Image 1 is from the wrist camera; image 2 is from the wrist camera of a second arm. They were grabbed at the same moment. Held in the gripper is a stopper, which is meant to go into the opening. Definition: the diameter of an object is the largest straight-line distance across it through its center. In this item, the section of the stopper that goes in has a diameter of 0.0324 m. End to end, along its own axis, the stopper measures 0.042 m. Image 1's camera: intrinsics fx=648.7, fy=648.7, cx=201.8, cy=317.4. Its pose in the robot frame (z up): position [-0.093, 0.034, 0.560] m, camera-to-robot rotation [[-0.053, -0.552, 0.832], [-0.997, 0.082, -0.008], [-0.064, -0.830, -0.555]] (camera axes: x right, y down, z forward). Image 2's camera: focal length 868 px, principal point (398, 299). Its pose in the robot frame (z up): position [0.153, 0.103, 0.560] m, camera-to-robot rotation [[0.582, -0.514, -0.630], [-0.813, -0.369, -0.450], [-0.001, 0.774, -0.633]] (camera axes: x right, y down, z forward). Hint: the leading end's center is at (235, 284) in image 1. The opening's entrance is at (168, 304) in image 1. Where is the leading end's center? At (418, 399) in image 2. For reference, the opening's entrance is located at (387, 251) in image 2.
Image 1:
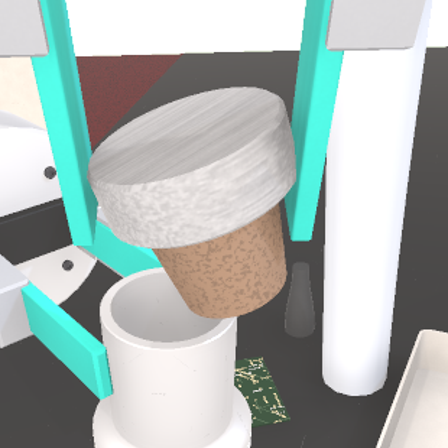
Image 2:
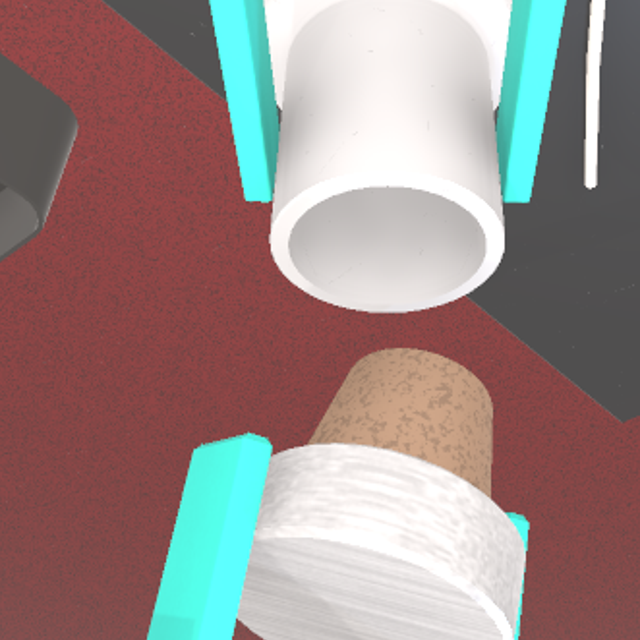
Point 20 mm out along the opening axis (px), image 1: (166, 244)
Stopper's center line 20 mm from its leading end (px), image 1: (211, 217)
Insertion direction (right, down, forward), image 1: [-0.01, 0.79, 0.62]
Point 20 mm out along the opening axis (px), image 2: (387, 354)
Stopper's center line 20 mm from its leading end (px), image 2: (392, 493)
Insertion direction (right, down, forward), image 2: [-0.01, -0.84, 0.55]
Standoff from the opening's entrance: 17 mm
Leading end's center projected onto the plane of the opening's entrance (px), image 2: (417, 319)
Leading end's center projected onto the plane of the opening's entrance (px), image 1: (232, 335)

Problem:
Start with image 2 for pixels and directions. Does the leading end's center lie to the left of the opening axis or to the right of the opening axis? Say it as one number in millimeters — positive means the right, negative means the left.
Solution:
5

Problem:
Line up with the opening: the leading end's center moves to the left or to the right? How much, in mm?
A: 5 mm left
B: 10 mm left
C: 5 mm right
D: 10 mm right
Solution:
A

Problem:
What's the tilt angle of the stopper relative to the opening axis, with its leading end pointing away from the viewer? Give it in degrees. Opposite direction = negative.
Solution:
12.2

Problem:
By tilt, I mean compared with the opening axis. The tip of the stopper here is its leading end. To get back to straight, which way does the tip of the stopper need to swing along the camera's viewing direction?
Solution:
Toward the camera

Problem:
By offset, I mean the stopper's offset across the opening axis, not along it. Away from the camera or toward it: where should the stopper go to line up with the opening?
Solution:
Toward it
